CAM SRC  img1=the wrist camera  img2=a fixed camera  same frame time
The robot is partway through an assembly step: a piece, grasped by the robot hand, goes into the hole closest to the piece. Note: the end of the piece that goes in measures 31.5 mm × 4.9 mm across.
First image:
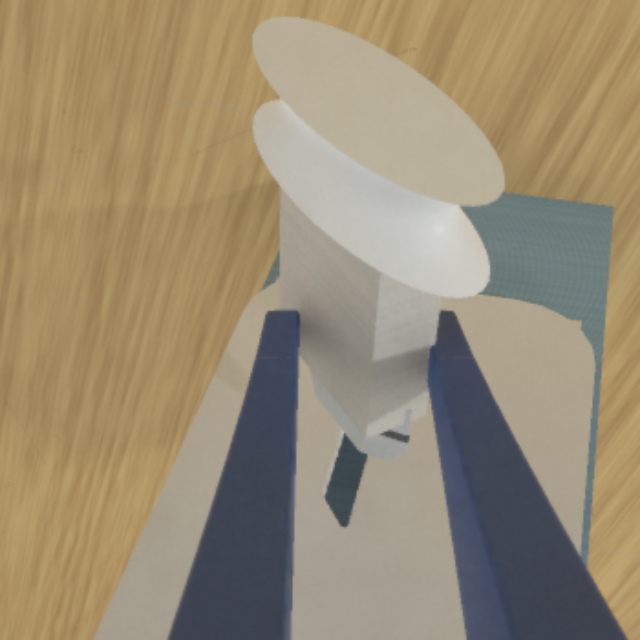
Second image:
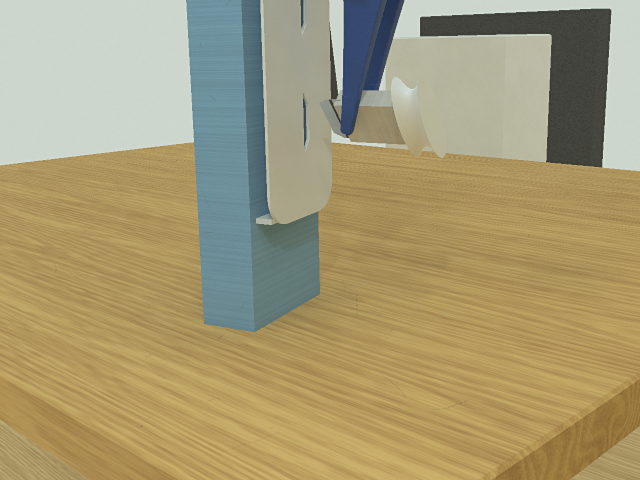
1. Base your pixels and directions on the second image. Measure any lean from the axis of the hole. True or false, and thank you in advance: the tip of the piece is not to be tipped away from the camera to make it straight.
True
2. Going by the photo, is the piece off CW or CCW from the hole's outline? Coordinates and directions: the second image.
It's off 42.6° CCW.
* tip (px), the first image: (346, 419)
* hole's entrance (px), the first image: (350, 457)
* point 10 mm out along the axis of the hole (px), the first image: (351, 420)
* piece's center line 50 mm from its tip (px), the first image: (362, 180)
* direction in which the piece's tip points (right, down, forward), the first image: [-0.03, 0.76, 0.65]
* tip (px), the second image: (327, 115)
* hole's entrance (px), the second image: (306, 122)
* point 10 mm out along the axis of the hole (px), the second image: (321, 122)
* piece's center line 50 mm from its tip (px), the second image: (409, 118)
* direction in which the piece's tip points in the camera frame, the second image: [-0.87, -0.10, 0.48]
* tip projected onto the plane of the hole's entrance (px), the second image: (306, 115)
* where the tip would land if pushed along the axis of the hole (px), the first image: (344, 472)
